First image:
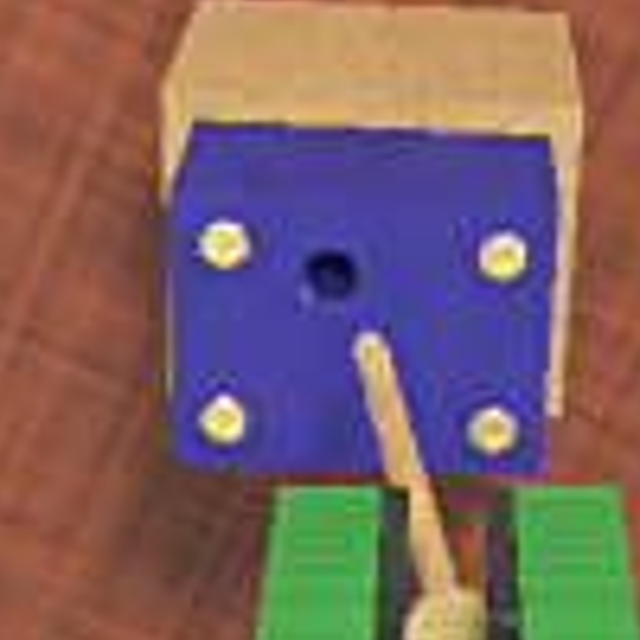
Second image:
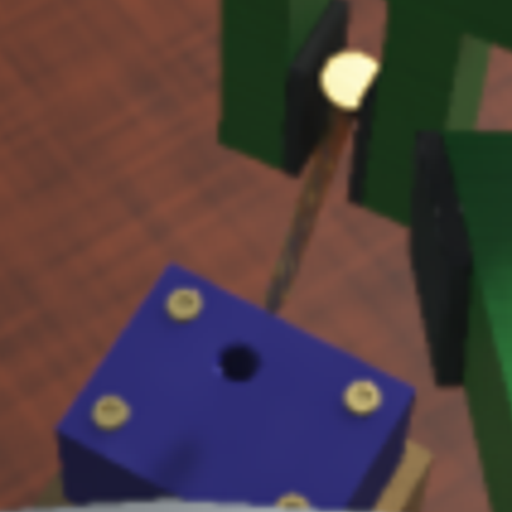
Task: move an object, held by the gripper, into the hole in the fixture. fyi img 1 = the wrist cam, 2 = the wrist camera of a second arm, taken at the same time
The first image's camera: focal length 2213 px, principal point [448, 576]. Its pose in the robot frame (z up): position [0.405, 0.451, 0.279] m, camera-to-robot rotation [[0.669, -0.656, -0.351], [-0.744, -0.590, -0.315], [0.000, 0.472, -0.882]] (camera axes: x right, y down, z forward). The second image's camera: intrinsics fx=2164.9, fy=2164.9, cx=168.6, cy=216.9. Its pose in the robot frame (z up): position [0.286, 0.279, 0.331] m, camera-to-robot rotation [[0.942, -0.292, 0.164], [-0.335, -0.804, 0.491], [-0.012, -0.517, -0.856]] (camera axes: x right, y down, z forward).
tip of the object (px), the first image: [365, 332]
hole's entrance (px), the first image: [330, 279]
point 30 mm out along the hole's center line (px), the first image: [315, 396]
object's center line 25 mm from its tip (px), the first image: [395, 439]
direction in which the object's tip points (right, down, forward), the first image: [-0.14, -0.46, 0.88]
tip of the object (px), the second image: [270, 314]
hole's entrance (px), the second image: [238, 362]
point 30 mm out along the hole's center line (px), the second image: [241, 253]
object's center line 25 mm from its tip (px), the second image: [301, 227]
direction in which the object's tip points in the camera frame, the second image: [-0.11, 0.46, 0.88]
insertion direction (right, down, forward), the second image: [0.01, 0.52, 0.86]
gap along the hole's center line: 16.3 mm
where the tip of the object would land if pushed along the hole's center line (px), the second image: [266, 371]
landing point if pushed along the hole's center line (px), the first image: [370, 273]
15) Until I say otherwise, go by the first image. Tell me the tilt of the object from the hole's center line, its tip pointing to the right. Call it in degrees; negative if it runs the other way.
-8
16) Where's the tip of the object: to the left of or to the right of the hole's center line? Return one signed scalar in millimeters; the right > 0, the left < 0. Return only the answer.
4.0
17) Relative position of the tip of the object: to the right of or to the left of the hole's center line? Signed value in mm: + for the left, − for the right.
-4.0
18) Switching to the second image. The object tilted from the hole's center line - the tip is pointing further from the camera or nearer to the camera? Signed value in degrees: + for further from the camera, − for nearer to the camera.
3
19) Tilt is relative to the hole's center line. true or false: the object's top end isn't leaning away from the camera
true
